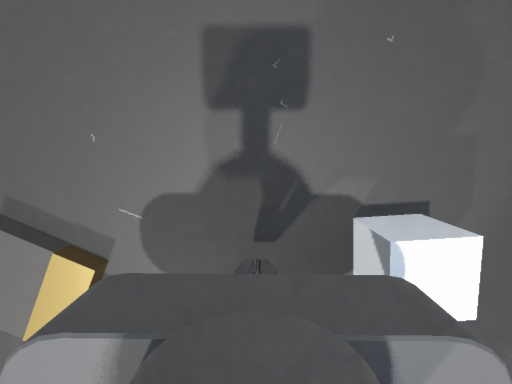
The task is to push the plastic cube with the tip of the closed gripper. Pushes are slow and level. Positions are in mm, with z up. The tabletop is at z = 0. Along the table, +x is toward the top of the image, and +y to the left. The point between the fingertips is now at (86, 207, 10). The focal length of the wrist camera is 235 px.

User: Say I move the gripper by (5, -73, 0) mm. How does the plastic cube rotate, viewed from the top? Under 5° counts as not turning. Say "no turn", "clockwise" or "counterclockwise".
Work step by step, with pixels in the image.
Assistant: The push goes from (255, 261) to (379, 254).
In the image, it goes mostly right.
The center of mass is at (406, 261). Projected to the push's height, it's at (394, 253).
The push's line passes through the center of mass.
Pushing right, through the center of mass, slides it with almost no turn.
Answer: no turn

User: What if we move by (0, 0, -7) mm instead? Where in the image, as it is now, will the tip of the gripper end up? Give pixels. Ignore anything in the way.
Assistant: (255, 257)

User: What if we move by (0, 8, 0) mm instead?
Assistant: (242, 261)

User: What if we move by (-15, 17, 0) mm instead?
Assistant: (228, 284)

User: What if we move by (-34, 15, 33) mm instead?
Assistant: (224, 358)
